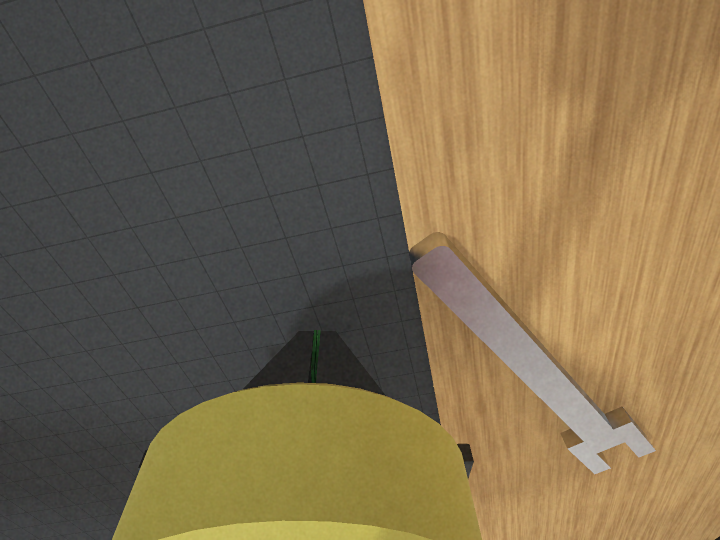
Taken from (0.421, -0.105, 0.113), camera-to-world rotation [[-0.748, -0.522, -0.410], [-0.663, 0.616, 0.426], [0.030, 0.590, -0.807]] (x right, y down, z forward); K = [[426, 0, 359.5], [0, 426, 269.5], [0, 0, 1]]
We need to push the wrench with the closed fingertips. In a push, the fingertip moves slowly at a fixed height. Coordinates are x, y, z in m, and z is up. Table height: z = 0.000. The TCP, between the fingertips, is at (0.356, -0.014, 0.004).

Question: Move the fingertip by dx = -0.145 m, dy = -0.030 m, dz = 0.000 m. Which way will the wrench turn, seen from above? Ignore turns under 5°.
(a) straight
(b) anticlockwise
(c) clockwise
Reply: b
